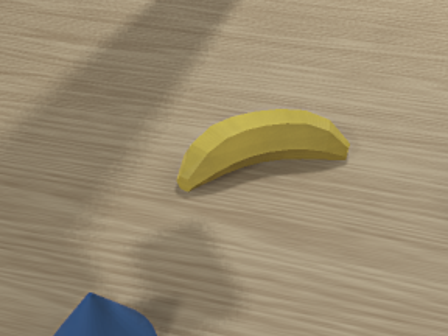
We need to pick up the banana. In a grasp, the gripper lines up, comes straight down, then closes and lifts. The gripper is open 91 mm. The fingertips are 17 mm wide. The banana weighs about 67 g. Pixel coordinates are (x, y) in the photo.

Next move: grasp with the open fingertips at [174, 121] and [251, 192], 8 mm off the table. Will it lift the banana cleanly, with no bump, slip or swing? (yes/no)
yes
